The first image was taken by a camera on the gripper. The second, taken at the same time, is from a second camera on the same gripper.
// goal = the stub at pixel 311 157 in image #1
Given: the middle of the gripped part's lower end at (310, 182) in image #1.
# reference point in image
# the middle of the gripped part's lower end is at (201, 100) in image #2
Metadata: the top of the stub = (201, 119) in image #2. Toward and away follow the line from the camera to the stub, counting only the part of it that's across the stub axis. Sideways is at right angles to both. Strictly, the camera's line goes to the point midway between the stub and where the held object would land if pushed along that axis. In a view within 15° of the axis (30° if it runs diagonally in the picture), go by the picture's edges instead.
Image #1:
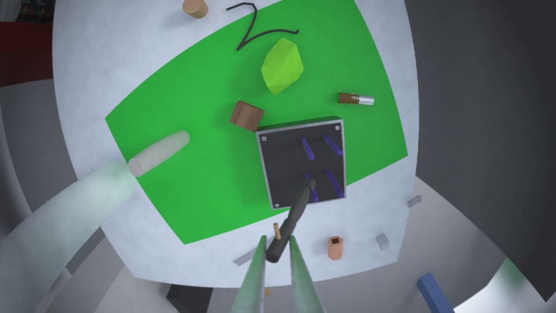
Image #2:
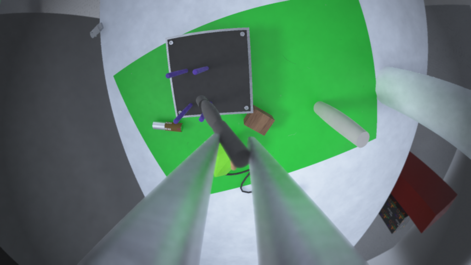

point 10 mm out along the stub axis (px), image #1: (313, 161)
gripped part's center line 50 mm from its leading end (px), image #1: (295, 213)
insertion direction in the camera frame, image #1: [0.00, -0.33, 0.94]
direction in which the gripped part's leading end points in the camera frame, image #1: [0.35, -0.32, 0.88]
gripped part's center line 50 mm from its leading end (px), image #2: (214, 119)
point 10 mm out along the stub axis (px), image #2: (198, 123)
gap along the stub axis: 6.9 mm
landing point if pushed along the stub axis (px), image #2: (202, 98)
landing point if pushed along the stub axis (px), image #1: (309, 179)
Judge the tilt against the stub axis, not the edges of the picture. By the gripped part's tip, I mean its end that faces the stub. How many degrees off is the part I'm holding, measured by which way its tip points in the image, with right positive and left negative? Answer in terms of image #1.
19°
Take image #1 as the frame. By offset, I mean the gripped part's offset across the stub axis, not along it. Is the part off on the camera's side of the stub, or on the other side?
the other side
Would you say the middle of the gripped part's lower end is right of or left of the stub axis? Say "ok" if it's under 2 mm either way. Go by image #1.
left
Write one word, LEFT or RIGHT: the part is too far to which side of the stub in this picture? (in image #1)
LEFT
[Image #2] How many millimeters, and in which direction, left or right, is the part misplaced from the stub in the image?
2.8 mm, right
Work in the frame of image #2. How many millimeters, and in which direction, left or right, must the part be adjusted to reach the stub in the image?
2.8 mm, left
